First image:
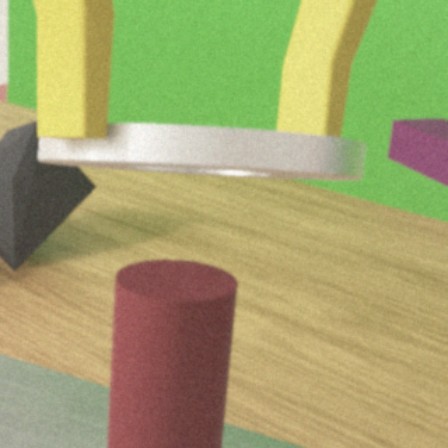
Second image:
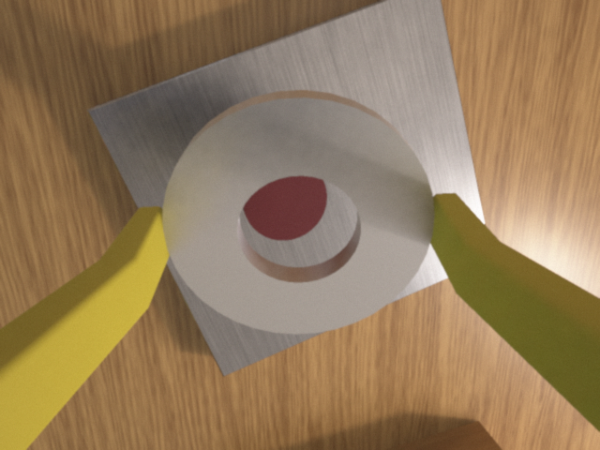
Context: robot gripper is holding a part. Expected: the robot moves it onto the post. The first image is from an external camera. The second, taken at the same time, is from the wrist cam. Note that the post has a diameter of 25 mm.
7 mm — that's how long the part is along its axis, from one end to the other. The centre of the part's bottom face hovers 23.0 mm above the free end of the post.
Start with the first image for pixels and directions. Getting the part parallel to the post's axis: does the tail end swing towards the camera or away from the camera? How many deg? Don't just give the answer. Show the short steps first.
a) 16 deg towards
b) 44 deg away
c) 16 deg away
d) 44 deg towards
If it were straight, the part would be seen about 76° from end-on
It's seen about 92° from end-on
Its tail end leans 92 - 76 = 16° away from the camera, so its leading end points towards the camera
So: a
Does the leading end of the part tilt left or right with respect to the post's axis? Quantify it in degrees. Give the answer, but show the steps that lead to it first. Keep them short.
Leading end at (196, 170)
10 mm back along its center line: (200, 119)
If it were straight, that would be at (200, 119)
The difference has a component of 0.5 px right
At about 5.24 px/mm, that's 0.5 / 5.24 = 0.1 mm
Its tail end leans asin(0.1 / 10) = 1° that way, so its leading end points left
So: 1 deg left
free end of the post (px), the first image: (176, 279)
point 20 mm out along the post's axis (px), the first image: (183, 184)
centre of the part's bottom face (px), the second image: (298, 218)
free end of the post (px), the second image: (285, 200)
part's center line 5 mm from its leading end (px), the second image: (299, 229)
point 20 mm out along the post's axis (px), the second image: (301, 222)
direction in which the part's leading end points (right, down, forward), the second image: [-0.02, -0.50, 0.87]
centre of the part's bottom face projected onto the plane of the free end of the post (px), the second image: (280, 194)
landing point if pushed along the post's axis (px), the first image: (187, 280)
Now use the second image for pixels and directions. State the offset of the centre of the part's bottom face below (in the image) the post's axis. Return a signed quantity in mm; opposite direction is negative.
-1.9
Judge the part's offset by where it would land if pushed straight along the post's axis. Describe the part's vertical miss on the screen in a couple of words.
Too far up
